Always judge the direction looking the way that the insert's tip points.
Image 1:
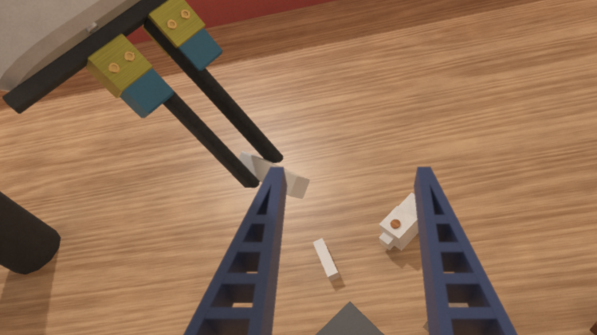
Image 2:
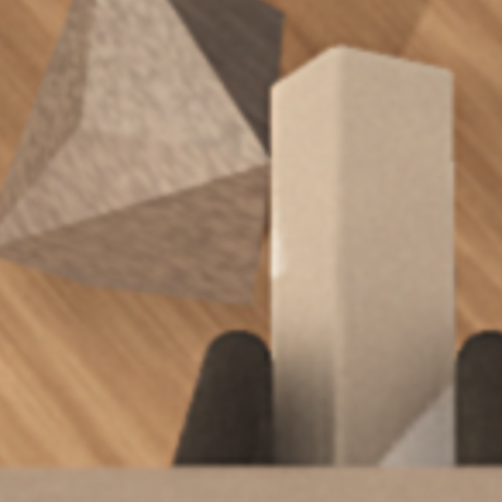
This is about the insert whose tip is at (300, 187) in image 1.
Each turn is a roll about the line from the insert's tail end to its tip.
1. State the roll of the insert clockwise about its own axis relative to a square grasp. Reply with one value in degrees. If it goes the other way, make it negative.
31
